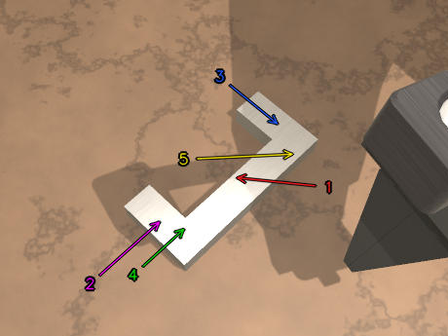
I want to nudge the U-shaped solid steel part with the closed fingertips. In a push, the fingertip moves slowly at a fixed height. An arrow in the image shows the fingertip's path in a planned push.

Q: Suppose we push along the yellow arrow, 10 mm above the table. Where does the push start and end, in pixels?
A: From (197, 158) to (292, 154)

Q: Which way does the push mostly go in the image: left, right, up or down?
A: right

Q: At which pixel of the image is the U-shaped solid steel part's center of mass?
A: (231, 183)

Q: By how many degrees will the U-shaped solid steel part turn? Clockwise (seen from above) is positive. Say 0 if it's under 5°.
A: 16
